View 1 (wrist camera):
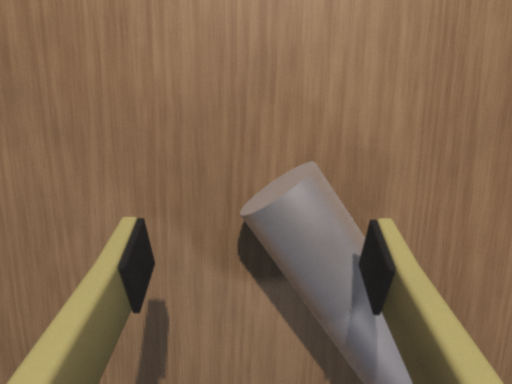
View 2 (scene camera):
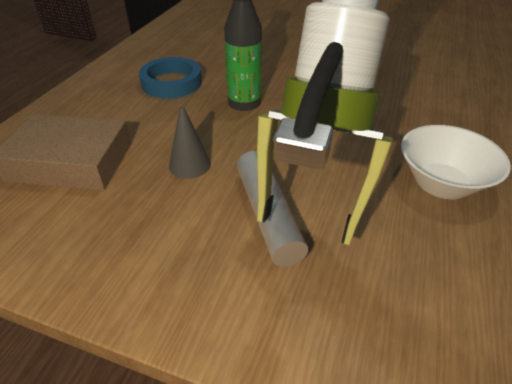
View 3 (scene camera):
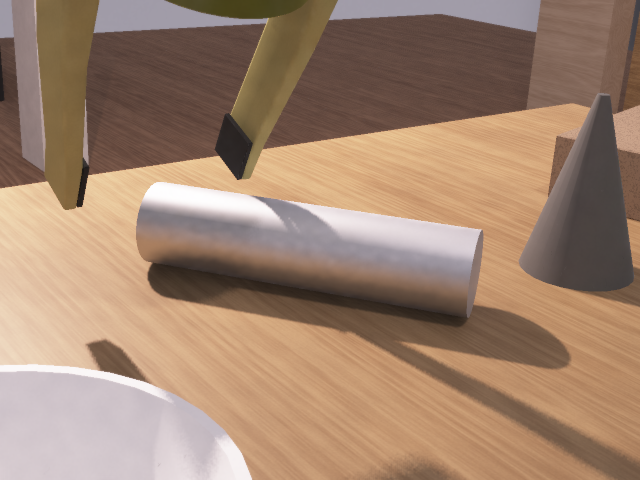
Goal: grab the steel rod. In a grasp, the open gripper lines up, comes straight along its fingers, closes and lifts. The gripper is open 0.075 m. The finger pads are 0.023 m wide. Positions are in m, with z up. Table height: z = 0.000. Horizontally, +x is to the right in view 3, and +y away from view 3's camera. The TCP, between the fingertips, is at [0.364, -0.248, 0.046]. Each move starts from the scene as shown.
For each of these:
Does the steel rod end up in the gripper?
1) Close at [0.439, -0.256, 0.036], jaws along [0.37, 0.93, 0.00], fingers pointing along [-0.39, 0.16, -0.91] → No
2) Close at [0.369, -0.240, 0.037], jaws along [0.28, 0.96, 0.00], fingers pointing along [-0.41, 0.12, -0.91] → No
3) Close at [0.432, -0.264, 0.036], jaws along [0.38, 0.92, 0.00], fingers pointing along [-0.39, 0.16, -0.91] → No
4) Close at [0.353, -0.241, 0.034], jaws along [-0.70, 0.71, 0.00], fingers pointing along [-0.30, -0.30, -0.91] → No
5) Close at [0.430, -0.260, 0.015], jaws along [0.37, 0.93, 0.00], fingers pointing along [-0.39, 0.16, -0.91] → Yes
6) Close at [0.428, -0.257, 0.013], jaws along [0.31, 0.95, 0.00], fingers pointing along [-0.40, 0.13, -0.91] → Yes
